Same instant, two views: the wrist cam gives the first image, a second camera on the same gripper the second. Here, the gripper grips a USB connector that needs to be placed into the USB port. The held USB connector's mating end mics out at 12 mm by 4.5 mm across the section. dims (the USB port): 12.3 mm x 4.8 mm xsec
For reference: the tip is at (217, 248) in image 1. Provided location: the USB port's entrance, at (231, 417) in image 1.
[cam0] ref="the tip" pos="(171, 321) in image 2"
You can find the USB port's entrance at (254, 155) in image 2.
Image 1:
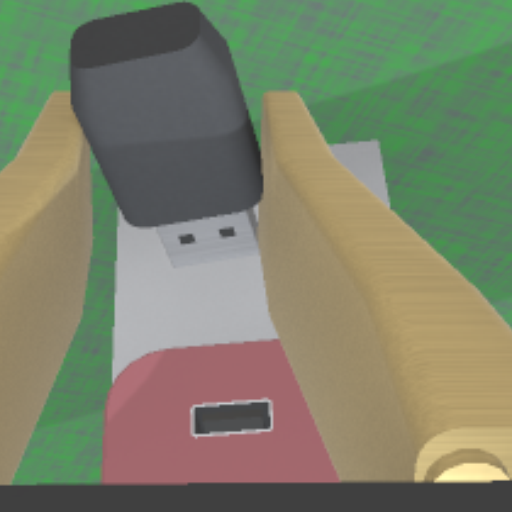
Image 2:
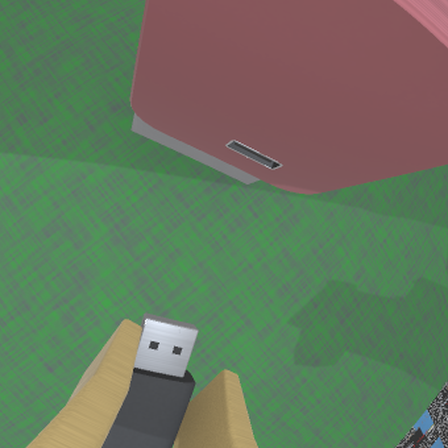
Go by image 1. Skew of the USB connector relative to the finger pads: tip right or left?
Right
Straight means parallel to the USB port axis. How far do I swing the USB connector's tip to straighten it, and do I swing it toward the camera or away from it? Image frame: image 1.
3.0°, away from the camera
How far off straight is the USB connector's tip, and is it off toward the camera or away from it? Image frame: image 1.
3.0°, toward the camera
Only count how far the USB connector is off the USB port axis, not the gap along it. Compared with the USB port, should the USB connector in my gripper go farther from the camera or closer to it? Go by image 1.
It should go closer to the camera.
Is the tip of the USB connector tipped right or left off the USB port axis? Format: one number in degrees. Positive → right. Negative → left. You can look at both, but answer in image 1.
6.5
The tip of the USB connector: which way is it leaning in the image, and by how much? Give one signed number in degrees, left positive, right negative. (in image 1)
-6.5°
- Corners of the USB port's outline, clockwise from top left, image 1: (193, 407), (269, 401), (271, 428), (193, 434)
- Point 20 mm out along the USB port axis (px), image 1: (217, 353)
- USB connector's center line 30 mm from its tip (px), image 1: (155, 89)
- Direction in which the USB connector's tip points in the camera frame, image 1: [0.25, 0.67, 0.70]
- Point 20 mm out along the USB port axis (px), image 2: (222, 237)
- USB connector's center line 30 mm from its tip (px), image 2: (136, 431)
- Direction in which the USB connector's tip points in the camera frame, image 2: [0.28, -0.95, 0.11]
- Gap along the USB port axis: 0.0411 m
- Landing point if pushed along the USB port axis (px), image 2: (239, 153)
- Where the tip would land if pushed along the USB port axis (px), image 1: (246, 398)
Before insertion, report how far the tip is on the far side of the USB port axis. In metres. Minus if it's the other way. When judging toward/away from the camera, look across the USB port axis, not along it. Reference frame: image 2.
0.0025
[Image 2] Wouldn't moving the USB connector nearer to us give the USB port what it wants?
Yes
